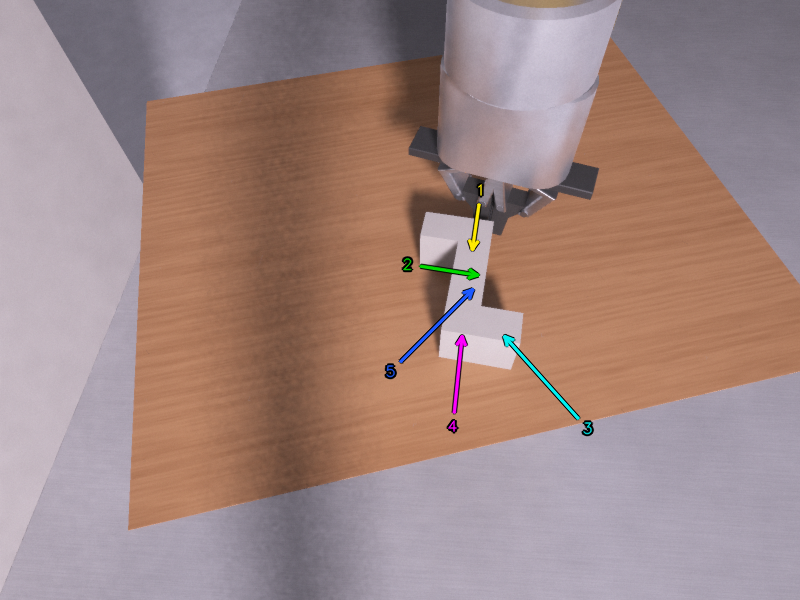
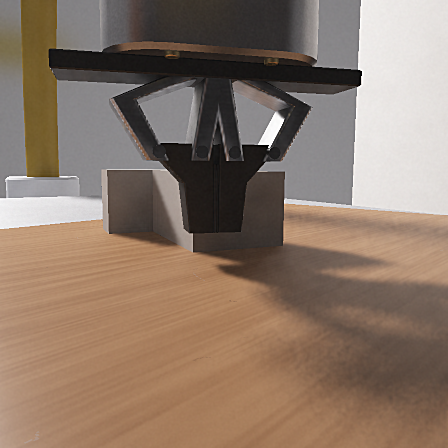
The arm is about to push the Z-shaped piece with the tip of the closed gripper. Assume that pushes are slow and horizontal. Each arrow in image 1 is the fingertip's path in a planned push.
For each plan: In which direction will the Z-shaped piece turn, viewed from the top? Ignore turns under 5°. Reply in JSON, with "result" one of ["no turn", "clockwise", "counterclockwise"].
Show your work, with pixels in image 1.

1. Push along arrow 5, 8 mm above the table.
Center of mass: (466, 287)
Path: (400, 361) to (472, 289)
Looking along the push, its line passes 1 mm right of the center of mass.
The fingertip meets that side 59° from head-on, so it slides along it, and the force ends up right of the center of mass.
That turns it counterclockwise.
Answer: {"result": "counterclockwise"}
